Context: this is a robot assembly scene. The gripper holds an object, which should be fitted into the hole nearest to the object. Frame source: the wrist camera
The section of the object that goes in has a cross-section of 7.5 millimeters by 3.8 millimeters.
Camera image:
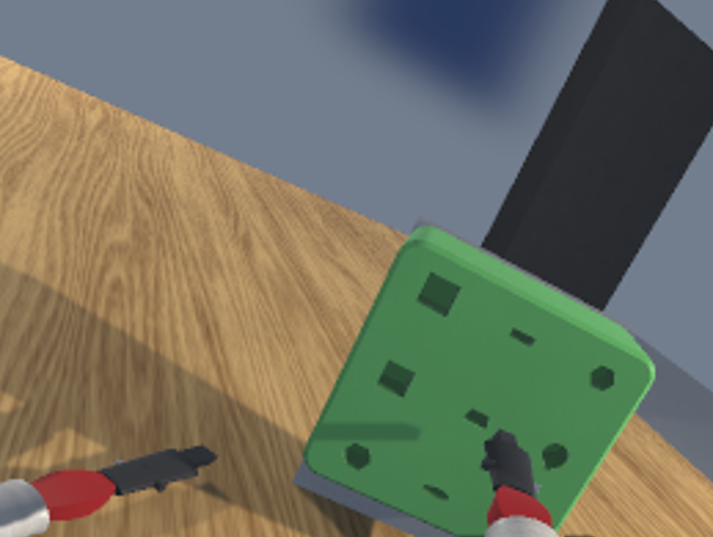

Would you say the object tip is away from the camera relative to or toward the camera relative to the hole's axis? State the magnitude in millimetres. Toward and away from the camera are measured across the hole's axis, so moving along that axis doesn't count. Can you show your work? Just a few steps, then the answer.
Tip at [504, 436], hole at [477, 418]
Gap along the axis ≈ 4.9 mm
Pushed straight in, it lands at [504, 430]
Its miss has a component of 13.9 px away from the camera
Scale that way ≈ 2.96 px/mm
Offset = 13.9 / 2.96 = 4.7 mm
Final answer: 4.7 mm away
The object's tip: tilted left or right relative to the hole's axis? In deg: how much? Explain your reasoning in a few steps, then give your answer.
Tip at [504, 436]
50 mm back along its center line: [518, 512]
If it were straight, that would be at [513, 519]
The difference has a component of 5.1 px right
At about 4.2 px/mm, that's 5.1 / 4.2 = 1.2 mm
Its rear end leans asin(1.2 / 50) = 1° that way, so its tip points left
Final answer: 1 degree left
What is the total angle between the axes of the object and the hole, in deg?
3
